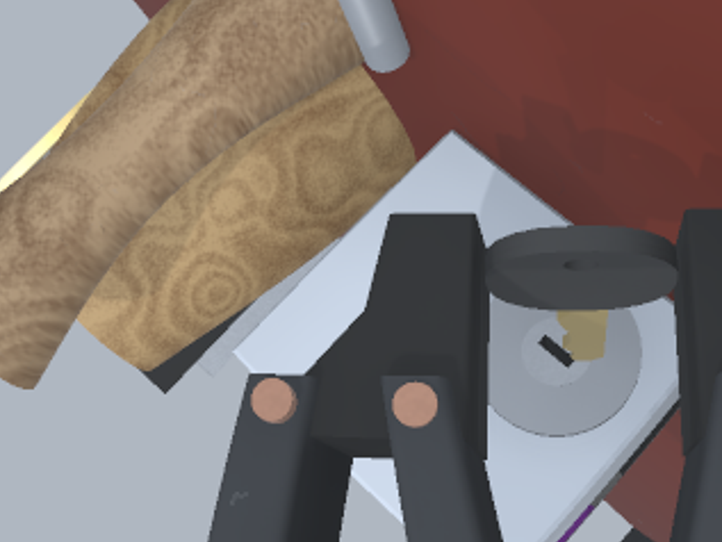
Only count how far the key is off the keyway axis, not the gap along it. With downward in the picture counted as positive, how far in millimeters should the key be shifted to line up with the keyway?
-3.6 mm
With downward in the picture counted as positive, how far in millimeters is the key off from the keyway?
+3.6 mm
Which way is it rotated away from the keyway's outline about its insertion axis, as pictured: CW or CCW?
CCW
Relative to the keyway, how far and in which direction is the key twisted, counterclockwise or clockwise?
It's twisted 41° counterclockwise.
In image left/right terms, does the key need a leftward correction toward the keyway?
Yes
